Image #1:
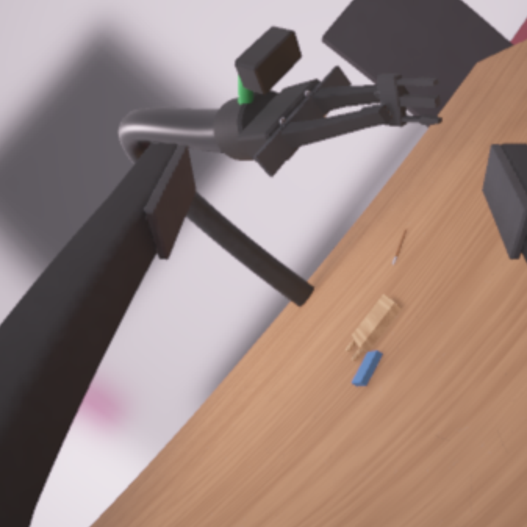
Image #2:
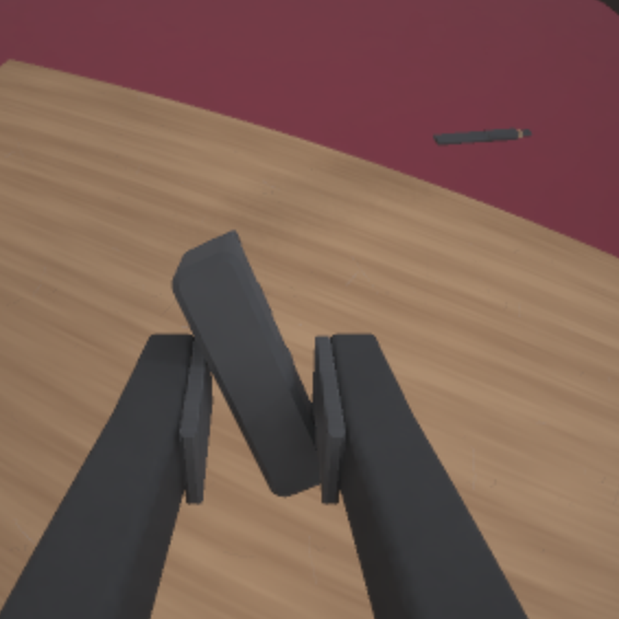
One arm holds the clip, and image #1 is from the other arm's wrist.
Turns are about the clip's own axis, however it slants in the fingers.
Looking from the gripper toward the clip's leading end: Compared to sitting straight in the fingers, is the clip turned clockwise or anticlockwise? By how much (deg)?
Anticlockwise, 23°
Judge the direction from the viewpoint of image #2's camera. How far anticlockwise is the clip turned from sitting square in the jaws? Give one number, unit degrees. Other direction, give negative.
23
